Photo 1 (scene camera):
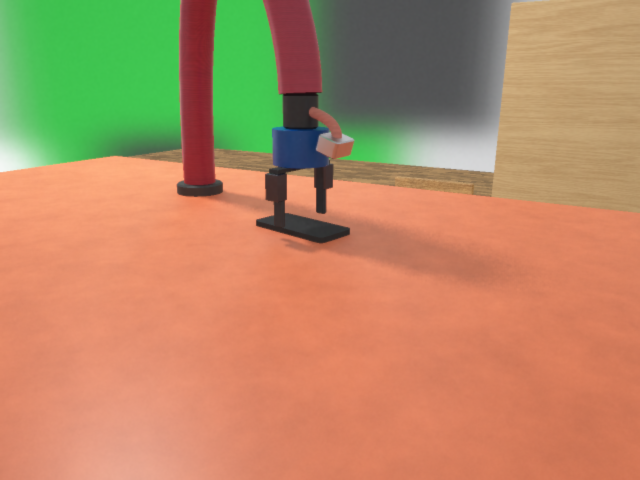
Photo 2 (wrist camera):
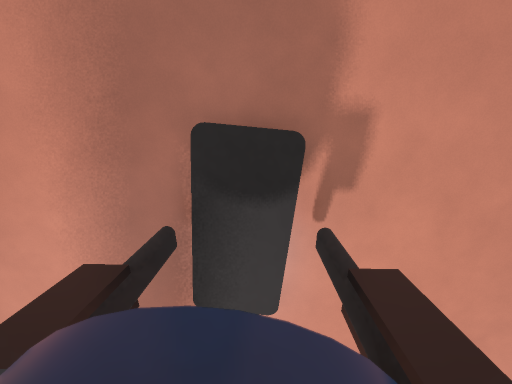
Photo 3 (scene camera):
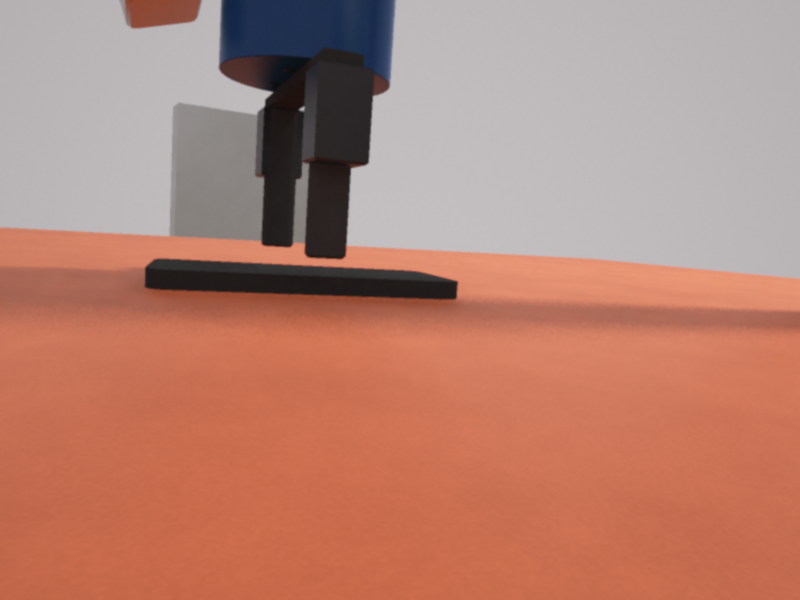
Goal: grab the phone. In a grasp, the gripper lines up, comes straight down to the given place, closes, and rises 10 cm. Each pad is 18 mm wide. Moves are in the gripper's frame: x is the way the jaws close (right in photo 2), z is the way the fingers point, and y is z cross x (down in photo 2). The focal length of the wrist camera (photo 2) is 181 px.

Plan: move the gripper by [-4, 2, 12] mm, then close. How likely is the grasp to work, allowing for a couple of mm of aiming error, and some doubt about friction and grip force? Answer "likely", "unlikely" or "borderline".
likely

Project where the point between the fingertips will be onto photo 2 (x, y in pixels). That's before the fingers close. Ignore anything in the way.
[241, 230]

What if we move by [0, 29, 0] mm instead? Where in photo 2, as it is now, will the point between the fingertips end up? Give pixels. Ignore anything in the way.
[246, 275]

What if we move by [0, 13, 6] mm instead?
[246, 249]

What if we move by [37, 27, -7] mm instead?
[303, 282]
